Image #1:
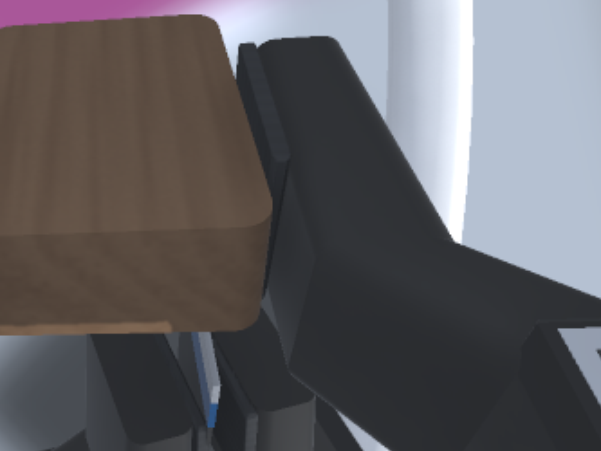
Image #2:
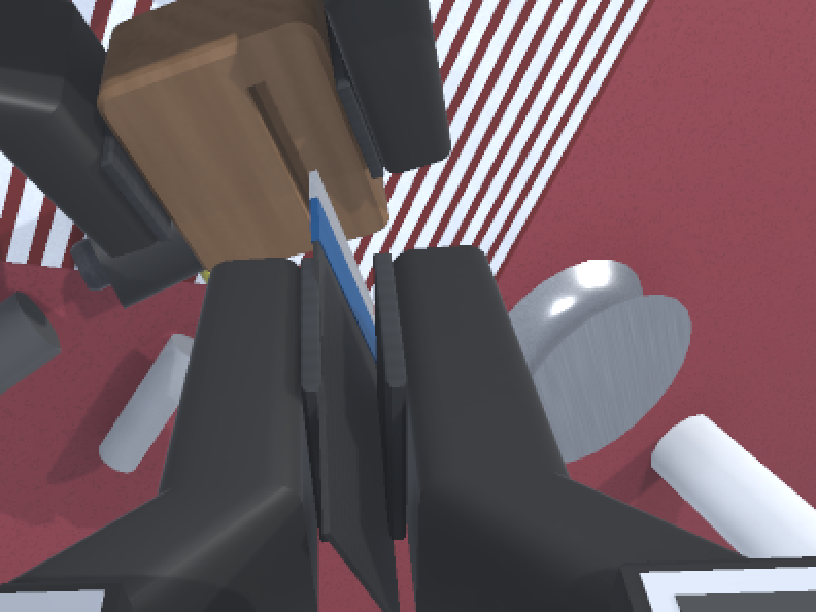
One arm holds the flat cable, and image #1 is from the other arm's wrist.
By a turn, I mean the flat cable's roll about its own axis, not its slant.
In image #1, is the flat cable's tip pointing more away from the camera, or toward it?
Toward
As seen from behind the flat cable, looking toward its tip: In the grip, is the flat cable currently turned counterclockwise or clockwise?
Counterclockwise
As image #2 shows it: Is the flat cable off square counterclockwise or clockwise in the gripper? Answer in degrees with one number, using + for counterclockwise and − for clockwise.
13.8
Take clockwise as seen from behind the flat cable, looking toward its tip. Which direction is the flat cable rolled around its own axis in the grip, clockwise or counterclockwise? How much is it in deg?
13.8° counterclockwise
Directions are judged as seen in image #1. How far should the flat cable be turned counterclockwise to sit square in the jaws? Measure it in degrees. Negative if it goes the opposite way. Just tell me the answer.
13.8
